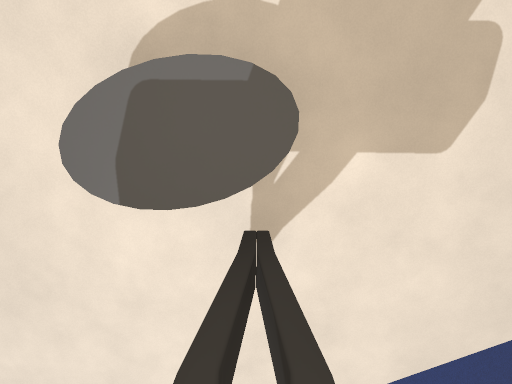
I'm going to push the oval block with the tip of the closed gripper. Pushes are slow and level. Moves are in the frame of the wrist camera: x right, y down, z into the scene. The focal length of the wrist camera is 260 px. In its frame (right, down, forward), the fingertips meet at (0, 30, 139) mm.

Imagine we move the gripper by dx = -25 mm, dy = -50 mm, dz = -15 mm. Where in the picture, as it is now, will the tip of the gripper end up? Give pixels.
(203, 150)

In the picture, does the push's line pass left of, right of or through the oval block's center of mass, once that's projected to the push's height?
Through it

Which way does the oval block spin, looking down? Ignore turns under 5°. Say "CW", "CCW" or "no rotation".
no rotation
